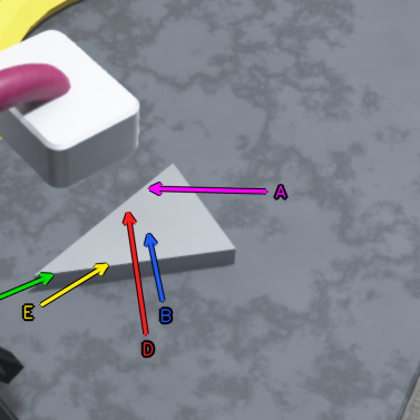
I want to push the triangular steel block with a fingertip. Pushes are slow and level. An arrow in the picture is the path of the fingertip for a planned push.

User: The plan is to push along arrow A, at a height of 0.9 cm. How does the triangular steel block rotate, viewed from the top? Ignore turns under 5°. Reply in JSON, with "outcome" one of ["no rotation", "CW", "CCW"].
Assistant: {"outcome": "CCW"}
